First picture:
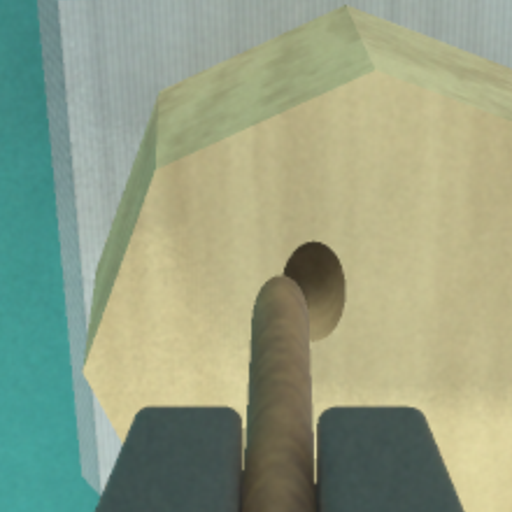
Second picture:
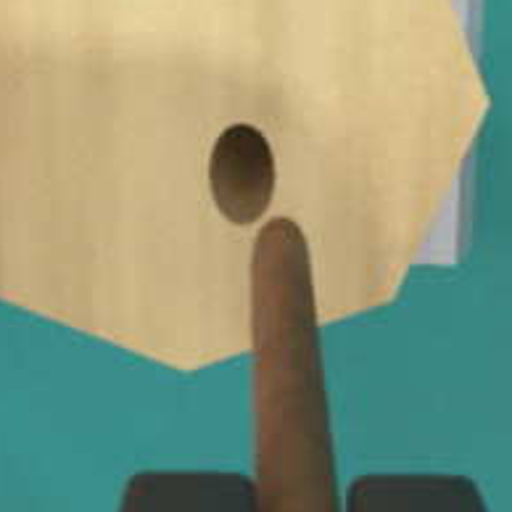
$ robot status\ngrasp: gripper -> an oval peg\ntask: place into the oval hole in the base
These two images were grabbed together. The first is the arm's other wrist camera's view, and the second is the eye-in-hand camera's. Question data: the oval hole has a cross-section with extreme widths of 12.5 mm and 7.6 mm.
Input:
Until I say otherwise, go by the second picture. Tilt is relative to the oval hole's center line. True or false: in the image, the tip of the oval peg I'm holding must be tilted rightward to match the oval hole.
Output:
True
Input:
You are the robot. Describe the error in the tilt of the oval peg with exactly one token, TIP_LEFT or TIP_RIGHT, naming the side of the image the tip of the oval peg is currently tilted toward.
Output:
TIP_LEFT
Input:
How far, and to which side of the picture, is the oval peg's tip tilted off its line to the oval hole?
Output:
4° to the left
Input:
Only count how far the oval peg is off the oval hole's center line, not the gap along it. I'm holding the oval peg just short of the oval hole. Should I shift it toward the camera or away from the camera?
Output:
I should shift it toward the camera.
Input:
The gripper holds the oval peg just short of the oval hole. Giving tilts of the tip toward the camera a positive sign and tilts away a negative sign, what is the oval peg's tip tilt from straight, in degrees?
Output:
+2°
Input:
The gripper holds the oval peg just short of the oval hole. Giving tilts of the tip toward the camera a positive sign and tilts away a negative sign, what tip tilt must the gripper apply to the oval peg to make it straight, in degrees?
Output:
-2°
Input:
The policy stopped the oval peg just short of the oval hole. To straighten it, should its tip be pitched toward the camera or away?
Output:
Its tip should be pitched away from the camera.
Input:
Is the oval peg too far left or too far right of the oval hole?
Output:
right
